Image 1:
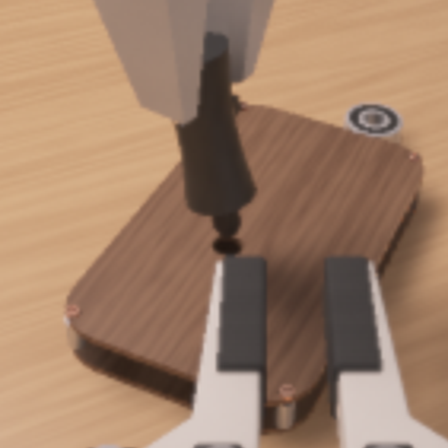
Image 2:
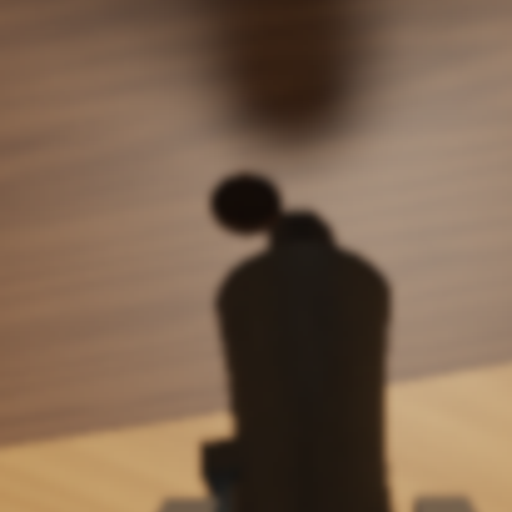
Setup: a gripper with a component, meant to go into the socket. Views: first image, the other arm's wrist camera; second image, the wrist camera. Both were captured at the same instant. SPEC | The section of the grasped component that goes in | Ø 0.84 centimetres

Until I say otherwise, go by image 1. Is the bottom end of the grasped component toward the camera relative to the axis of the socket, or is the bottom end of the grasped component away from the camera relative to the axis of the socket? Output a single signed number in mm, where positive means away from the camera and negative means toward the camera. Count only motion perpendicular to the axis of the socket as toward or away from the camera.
-8.7

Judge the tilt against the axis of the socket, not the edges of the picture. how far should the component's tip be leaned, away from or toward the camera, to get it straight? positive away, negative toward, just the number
+6°

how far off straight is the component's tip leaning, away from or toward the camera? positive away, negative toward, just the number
-6°

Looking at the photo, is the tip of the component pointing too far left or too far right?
It's pointing too far right.
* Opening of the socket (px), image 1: (227, 245)
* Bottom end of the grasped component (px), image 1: (228, 231)
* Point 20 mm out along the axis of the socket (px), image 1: (229, 193)
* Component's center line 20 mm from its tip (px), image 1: (216, 172)
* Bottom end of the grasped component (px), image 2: (300, 224)
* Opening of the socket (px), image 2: (246, 204)
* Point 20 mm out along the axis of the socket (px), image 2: (241, 295)
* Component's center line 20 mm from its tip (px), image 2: (305, 355)
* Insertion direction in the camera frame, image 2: [0.01, -0.54, 0.84]
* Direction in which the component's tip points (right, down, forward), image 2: [-0.02, -0.72, 0.70]
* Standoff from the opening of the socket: 13.2 mm
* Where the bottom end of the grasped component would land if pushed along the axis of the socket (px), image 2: (300, 168)
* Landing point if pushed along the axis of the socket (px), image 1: (228, 265)

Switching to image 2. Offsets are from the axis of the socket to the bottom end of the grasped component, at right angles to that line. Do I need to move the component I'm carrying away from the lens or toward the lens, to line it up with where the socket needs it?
I need to move it away from the lens.

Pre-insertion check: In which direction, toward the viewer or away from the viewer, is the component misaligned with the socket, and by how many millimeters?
Toward the viewer, 5.6 mm
